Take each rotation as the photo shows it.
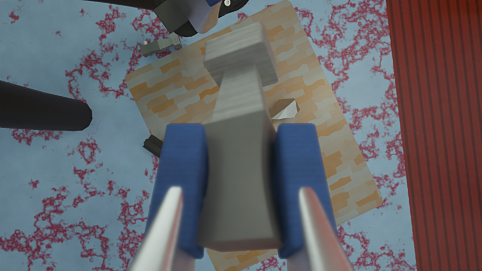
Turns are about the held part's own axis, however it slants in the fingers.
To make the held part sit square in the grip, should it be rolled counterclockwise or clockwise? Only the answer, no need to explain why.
clockwise
